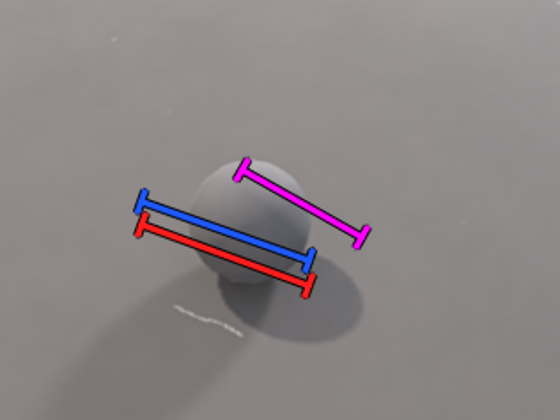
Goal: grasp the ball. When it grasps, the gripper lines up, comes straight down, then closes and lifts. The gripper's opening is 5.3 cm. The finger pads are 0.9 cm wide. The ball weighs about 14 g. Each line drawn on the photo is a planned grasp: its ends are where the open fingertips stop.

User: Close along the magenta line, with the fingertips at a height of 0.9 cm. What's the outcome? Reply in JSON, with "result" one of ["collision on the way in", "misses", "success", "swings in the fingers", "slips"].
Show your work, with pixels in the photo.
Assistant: Open fingertips: [242, 169] and [361, 237]
Way in: clear.
Between the pads: nothing. They close 0.3 cm to the side of it.
Answer: {"result": "misses"}
